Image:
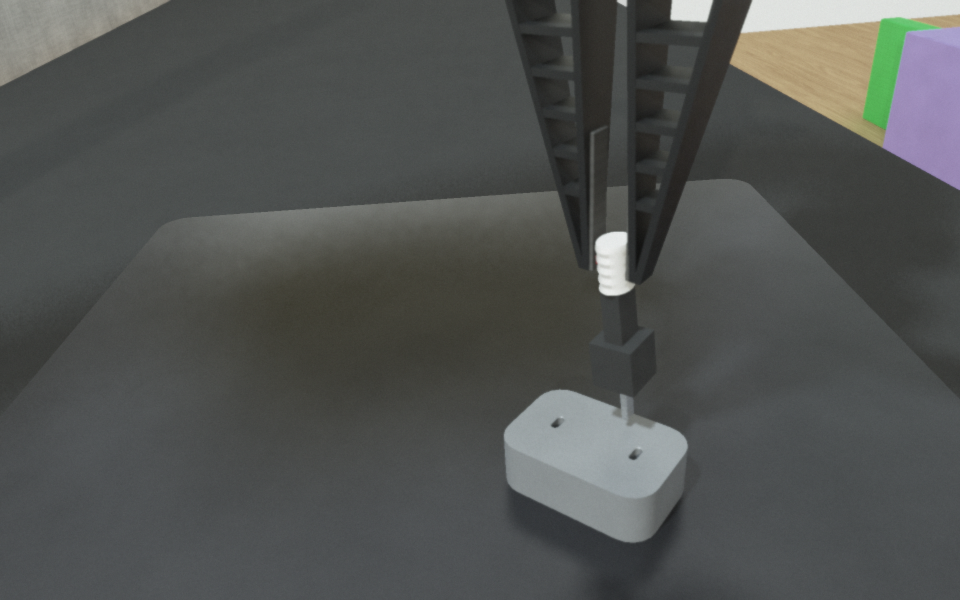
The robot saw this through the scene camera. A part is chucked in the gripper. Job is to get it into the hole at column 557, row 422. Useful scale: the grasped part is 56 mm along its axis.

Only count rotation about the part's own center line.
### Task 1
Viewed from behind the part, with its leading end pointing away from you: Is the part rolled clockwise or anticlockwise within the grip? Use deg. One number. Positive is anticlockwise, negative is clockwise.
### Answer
0
